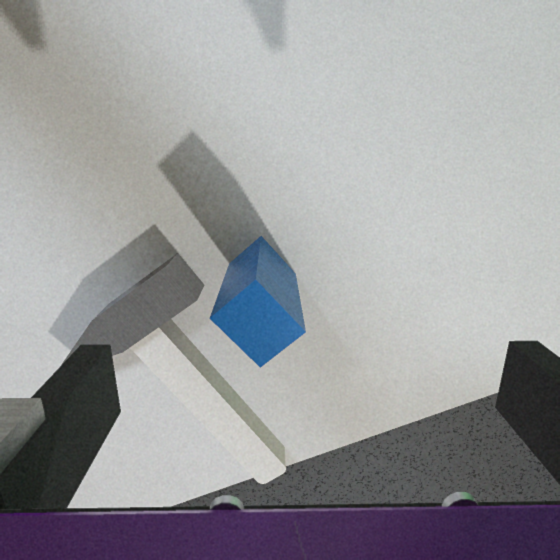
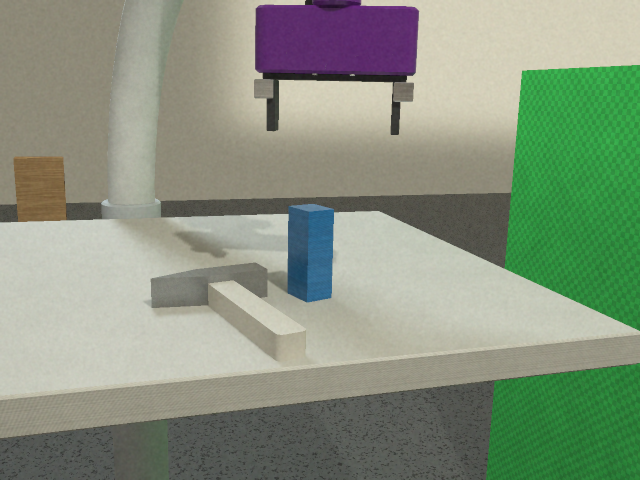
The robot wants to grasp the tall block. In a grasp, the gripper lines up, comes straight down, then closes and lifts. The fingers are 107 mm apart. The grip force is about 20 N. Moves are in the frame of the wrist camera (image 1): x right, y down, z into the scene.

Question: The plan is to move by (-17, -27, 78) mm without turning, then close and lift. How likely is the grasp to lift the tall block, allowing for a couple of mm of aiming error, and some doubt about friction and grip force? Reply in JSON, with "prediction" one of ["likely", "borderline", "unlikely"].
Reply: {"prediction": "unlikely"}

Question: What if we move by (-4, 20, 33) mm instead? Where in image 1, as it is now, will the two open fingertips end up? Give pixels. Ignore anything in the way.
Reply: (143, 410) and (438, 407)
